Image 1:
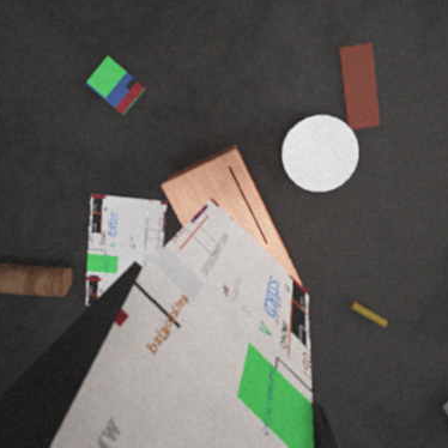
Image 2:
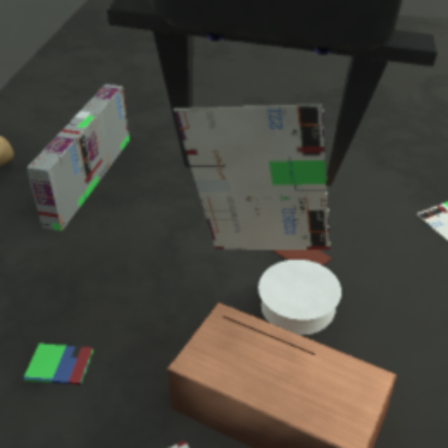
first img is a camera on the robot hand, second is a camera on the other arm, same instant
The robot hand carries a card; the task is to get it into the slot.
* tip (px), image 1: (259, 245)
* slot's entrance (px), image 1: (248, 205)
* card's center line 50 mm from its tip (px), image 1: (228, 346)
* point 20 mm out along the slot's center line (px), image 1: (250, 216)
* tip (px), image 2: (272, 248)
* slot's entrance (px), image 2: (267, 334)
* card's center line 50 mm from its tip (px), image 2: (259, 175)
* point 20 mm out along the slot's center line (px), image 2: (269, 309)
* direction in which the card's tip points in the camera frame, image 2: [0.11, 0.65, 0.75]
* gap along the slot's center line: 60.0 mm
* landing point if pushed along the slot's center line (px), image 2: (267, 332)
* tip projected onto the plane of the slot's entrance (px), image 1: (249, 204)

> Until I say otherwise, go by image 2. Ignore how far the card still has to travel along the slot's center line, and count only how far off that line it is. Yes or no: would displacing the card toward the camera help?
Yes

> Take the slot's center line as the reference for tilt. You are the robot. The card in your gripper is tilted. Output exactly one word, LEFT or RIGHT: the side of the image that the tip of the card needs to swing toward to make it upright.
LEFT

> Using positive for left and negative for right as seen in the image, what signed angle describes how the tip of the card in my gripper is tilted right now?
-8°

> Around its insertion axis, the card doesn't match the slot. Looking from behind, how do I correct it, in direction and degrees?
Clockwise by 21°

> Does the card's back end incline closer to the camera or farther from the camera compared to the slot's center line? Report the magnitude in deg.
closer, 12 degrees

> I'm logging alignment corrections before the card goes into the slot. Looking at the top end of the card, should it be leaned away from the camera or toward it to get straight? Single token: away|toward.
away
